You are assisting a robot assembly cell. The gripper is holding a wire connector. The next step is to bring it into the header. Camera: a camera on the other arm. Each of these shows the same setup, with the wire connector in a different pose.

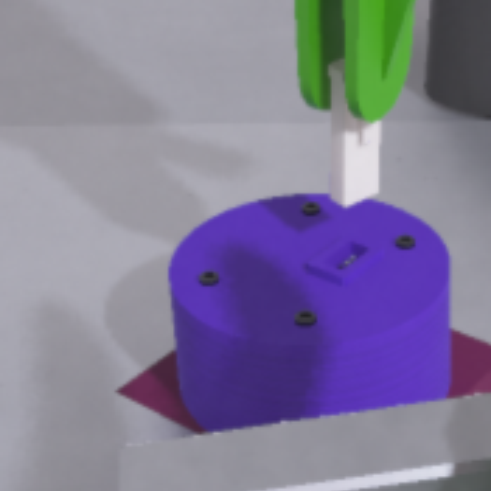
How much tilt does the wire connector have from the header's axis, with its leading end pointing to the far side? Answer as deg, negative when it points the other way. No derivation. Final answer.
2
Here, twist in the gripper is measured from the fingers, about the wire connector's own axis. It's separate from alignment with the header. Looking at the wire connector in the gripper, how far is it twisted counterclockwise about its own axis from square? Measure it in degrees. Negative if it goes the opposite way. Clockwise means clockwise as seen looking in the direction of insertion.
-22
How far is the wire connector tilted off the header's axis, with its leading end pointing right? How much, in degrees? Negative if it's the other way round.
-2
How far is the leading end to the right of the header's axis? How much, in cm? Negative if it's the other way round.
0.20
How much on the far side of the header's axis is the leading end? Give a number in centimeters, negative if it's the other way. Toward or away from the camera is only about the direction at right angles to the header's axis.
0.26
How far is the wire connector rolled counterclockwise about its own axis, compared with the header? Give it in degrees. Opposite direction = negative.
-13
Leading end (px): [354, 196]
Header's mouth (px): [346, 255]

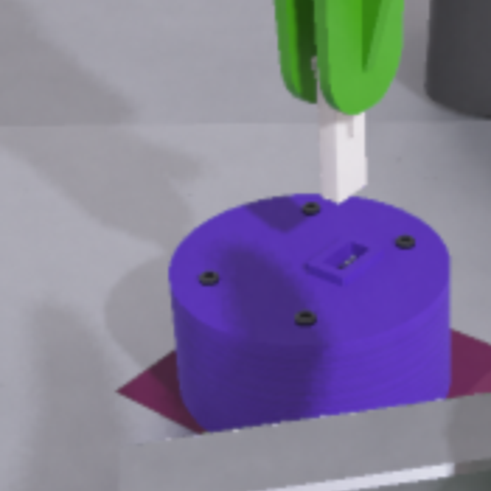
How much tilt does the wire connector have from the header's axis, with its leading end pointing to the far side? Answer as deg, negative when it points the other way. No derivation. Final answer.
0
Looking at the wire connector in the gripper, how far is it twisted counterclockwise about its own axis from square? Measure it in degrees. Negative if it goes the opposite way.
0
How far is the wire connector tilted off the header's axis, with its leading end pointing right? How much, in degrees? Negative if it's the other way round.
0
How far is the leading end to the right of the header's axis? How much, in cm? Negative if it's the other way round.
0.00
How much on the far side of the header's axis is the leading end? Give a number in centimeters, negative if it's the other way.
0.00
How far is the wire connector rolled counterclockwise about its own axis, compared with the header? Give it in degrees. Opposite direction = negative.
0
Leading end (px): [343, 191]
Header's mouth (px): [346, 255]

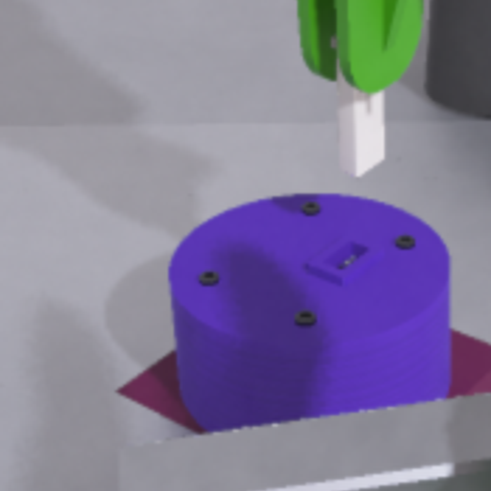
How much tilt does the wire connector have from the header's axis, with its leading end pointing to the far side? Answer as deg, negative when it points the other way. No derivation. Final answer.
3
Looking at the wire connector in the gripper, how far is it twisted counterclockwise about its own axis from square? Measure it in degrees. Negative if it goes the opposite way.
0
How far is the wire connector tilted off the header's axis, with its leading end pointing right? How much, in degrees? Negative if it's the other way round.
0
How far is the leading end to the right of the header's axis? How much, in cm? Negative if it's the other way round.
0.36
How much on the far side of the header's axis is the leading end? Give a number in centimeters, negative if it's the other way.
0.48
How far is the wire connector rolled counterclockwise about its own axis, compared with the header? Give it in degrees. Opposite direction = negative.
-1
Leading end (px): [361, 165]
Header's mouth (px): [346, 255]

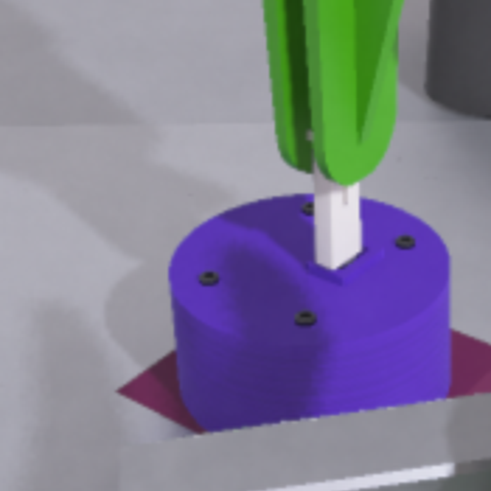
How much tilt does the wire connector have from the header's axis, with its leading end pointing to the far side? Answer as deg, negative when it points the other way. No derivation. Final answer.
-1
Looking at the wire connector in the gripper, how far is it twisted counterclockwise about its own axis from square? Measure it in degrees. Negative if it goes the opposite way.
0
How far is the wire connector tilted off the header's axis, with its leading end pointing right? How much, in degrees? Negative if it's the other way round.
-1
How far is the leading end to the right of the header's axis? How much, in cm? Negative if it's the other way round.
-0.15
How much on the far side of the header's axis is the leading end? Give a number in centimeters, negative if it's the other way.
-0.20
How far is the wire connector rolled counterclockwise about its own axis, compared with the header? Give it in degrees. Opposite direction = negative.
0
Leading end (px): [338, 257]
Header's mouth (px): [346, 255]
